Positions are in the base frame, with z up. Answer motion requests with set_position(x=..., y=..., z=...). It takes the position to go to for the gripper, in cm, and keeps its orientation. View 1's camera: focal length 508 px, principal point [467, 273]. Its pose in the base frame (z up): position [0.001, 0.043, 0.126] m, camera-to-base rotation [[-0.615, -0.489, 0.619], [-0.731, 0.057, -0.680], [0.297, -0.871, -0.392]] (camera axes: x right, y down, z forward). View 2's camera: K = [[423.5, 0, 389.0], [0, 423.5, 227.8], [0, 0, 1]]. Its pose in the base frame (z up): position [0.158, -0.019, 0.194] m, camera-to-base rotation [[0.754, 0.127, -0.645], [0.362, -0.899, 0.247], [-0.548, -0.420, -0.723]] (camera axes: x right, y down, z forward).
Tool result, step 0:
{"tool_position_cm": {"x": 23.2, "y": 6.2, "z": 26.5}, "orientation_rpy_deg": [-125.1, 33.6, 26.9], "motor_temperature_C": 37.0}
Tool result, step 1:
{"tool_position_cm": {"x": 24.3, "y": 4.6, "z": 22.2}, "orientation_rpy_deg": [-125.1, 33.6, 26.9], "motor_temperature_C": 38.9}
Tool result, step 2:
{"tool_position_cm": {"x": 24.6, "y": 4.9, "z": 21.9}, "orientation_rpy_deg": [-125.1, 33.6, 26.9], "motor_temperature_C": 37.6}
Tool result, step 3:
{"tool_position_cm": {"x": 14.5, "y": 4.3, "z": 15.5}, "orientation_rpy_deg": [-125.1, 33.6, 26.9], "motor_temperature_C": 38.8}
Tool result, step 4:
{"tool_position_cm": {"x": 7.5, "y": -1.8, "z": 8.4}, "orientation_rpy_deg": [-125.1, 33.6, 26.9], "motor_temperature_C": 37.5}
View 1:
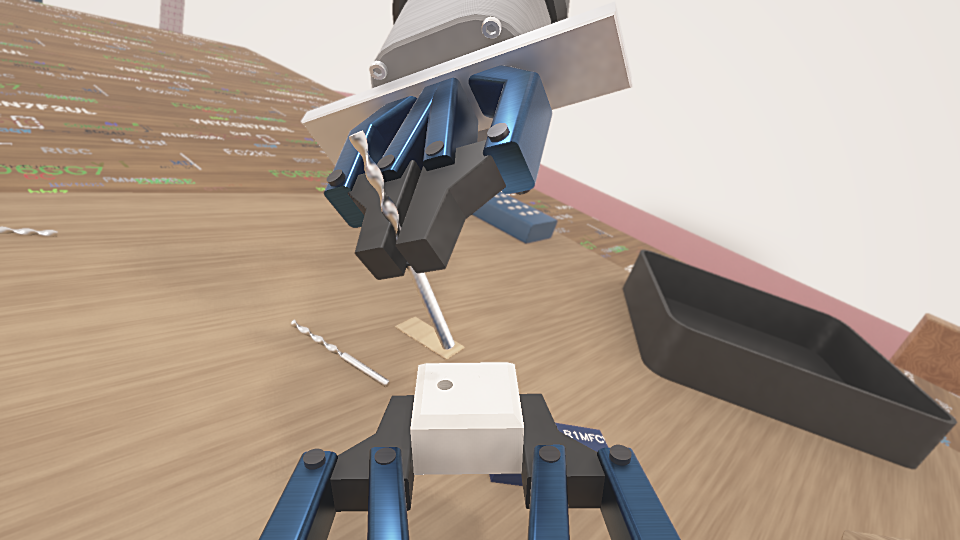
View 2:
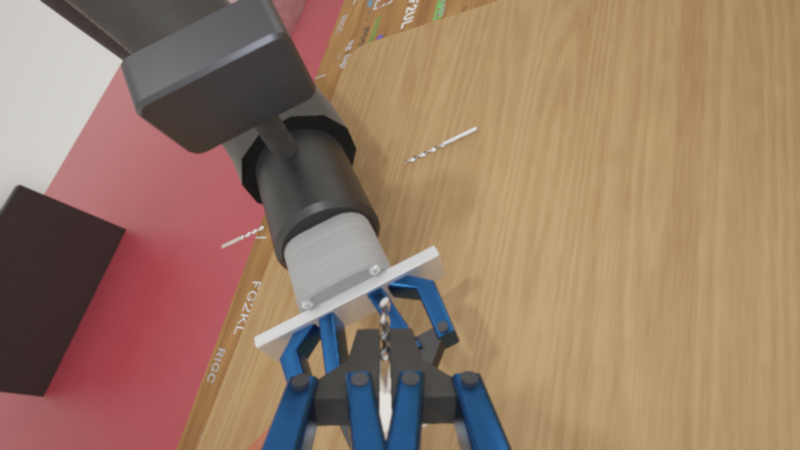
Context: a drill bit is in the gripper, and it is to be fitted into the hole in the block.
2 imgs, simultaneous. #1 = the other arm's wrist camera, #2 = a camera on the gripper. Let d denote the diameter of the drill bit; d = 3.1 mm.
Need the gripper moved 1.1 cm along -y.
set_position(x=7.5, y=-2.9, z=8.4)
